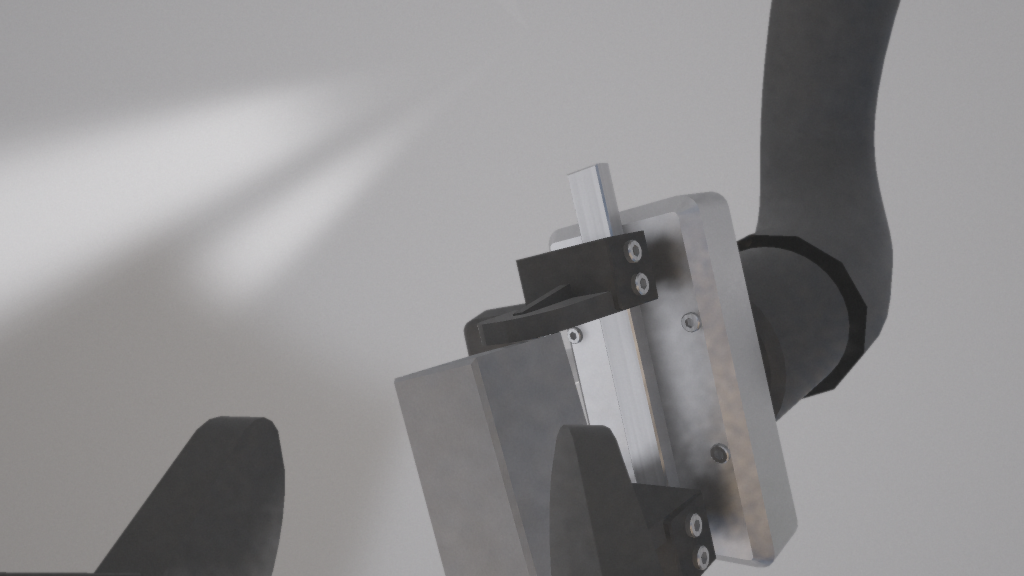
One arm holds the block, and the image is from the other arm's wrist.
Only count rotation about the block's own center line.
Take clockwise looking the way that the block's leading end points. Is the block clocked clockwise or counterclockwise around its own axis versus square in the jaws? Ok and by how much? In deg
clockwise, 6 deg
